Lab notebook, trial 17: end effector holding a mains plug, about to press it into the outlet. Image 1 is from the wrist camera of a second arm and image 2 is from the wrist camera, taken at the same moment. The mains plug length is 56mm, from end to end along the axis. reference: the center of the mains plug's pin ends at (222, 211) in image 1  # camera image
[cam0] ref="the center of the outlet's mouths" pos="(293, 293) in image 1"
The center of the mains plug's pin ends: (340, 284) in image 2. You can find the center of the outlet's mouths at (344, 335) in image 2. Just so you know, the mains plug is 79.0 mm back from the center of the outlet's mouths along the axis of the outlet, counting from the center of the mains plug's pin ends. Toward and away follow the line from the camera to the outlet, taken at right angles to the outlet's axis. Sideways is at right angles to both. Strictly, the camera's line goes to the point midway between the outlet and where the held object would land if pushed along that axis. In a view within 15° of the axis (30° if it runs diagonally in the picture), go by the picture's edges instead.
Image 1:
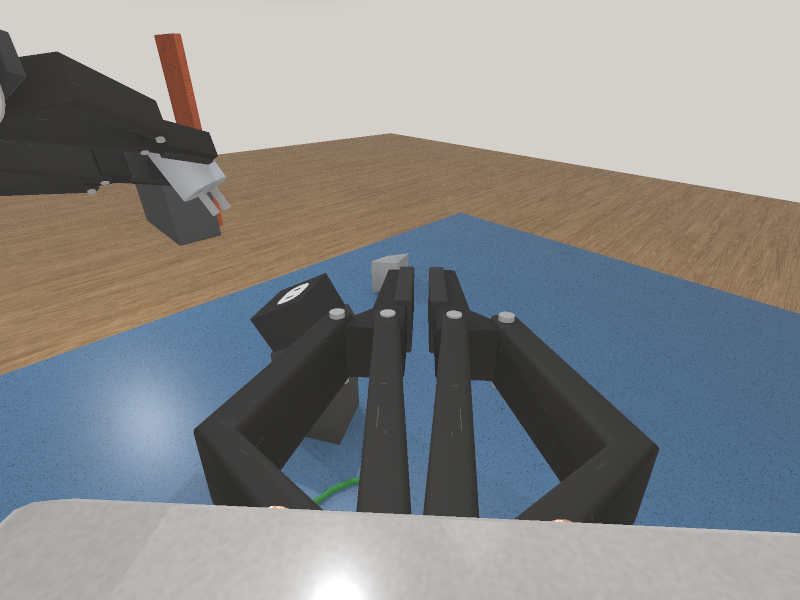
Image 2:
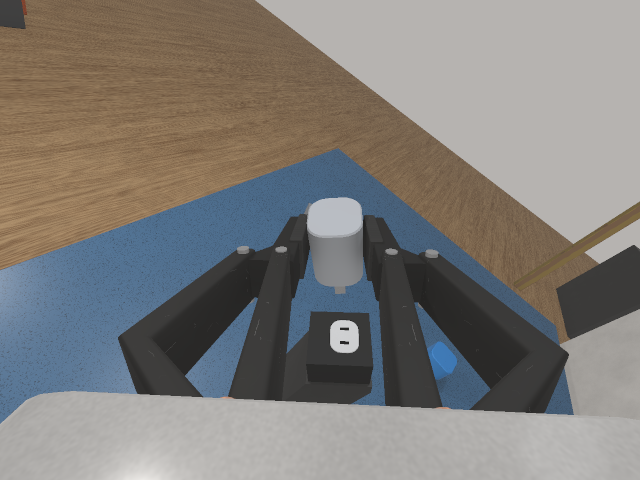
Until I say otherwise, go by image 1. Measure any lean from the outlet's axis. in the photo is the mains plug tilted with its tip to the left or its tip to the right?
right

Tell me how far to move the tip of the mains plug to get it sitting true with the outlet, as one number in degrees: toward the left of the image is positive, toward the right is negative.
4°

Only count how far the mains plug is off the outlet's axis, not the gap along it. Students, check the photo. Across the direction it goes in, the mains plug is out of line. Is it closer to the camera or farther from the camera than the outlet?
Closer

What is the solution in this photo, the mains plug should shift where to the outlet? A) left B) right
B

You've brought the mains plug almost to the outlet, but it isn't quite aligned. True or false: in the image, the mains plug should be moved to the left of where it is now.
False

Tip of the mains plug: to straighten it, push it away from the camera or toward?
Away

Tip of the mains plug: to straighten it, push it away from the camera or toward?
Away
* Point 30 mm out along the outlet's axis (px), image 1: (272, 261)
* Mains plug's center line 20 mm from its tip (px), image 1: (203, 186)
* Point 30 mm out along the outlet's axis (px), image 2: (345, 315)
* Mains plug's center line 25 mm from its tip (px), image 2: (338, 257)
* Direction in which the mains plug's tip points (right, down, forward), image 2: [0.10, 0.73, 0.67]
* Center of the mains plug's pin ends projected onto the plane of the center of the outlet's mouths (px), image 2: (338, 347)
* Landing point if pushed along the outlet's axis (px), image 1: (282, 301)

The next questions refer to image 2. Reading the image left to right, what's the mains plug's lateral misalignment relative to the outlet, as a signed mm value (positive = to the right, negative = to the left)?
-4.6 mm

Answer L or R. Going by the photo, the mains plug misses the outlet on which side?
L
